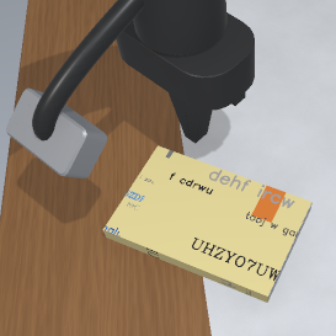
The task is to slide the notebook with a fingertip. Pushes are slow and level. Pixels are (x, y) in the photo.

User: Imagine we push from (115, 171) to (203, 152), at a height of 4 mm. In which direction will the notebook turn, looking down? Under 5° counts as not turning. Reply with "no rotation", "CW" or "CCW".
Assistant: CW
